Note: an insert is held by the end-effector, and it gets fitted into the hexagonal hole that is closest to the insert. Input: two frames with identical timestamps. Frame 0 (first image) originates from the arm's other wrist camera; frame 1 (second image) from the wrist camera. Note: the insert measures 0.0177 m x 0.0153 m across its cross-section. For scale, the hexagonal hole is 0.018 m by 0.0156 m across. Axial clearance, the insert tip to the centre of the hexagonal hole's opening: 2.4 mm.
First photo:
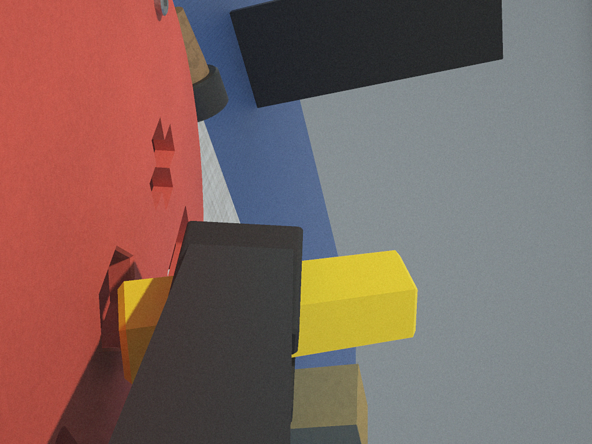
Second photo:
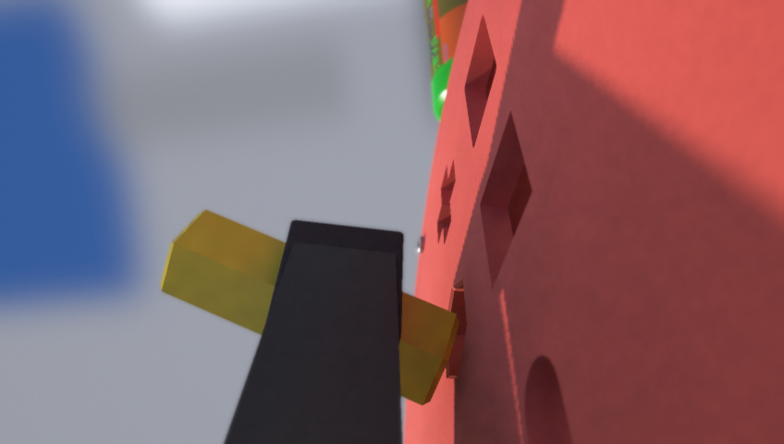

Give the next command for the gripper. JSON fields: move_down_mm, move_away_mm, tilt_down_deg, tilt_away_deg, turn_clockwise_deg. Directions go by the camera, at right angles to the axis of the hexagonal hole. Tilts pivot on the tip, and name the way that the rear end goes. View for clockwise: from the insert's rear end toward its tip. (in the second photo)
{"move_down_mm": -5.5, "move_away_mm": 3.5, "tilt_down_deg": 17, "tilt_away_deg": -5, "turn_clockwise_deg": -2}
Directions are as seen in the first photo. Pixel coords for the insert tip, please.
[122, 334]
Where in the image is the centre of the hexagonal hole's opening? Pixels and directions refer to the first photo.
[119, 299]
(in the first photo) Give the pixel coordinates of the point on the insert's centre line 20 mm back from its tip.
[247, 316]
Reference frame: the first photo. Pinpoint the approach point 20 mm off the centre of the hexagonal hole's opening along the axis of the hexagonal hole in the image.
[238, 306]
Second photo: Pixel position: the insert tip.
[442, 361]
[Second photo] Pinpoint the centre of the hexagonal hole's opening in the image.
[454, 329]
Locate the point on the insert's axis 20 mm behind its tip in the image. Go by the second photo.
[334, 315]
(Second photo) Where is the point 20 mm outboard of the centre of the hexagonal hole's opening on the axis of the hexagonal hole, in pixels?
[342, 318]
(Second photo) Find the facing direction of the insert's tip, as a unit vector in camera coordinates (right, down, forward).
[0.92, 0.37, -0.09]
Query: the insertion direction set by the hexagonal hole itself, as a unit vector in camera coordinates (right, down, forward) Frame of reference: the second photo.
[0.99, 0.11, 0.06]
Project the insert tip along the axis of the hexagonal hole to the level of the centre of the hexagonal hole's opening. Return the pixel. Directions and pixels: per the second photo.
[456, 362]
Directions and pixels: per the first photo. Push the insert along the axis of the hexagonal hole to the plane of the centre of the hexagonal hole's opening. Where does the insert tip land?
[107, 333]
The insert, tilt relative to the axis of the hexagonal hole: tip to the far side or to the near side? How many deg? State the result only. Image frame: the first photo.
14° to the near side
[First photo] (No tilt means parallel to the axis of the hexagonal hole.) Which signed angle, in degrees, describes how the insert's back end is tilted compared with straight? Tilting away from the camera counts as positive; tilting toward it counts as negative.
+14°
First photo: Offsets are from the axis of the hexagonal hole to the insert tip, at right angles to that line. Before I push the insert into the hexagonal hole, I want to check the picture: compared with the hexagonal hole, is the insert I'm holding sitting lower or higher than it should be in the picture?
lower
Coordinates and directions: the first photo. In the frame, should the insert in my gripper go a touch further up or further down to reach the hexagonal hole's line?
up
